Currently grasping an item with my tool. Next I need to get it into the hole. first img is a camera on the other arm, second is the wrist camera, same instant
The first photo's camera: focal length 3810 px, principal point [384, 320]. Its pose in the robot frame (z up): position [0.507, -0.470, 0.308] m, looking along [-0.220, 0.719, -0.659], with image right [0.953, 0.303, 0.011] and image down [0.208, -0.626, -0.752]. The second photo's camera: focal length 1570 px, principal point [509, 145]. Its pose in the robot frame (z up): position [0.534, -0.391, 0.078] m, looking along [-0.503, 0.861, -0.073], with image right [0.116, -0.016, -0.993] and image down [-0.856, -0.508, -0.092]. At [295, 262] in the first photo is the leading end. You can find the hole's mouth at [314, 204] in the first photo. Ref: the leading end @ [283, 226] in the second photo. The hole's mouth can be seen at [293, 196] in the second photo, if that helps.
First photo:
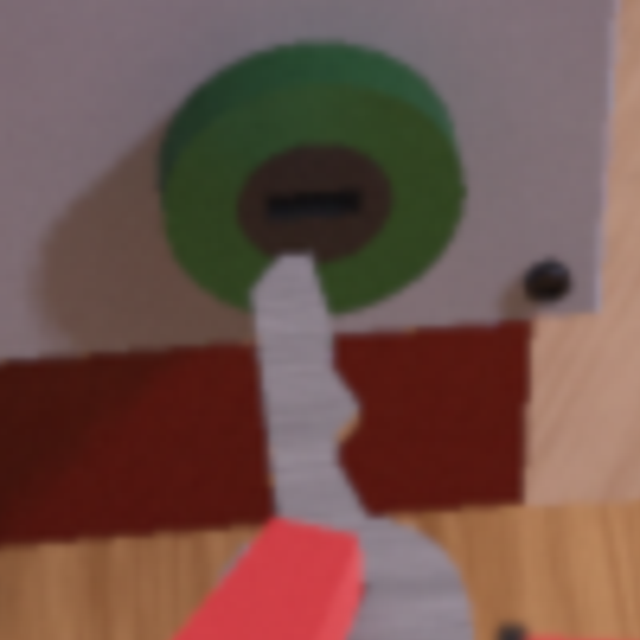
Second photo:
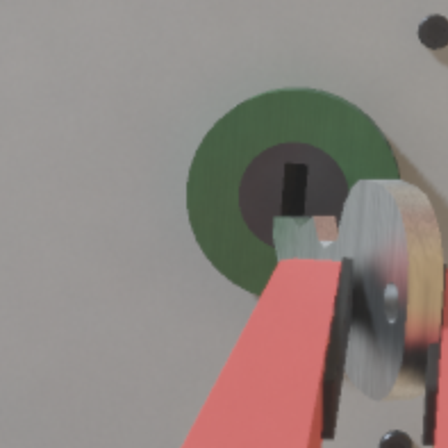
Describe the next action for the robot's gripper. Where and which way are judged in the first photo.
Tilt the item's tail end 2.8° right and 20.7° to the near side, pivoting on its leading end. Shift the item 2.6 mm right and 0.8 mm to the far side. Then guide it straight in.
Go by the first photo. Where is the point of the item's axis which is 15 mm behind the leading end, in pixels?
[313, 414]
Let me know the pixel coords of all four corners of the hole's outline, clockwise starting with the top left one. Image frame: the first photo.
[266, 195], [362, 188], [362, 214], [267, 221]
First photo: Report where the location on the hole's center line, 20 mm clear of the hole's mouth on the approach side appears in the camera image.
[342, 352]
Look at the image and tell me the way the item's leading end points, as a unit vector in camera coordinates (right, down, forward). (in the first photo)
[-0.12, -0.88, 0.46]
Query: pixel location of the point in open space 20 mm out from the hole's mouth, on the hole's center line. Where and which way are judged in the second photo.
[281, 219]
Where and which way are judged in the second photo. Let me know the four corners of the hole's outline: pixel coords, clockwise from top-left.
[284, 162], [308, 164], [302, 230], [279, 228]
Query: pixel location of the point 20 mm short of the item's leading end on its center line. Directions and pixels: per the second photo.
[334, 257]
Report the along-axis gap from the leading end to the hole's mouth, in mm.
8.2 mm
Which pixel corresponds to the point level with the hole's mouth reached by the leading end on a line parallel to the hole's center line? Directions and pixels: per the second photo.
[288, 216]
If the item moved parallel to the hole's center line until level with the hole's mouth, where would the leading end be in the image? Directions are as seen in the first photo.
[285, 203]
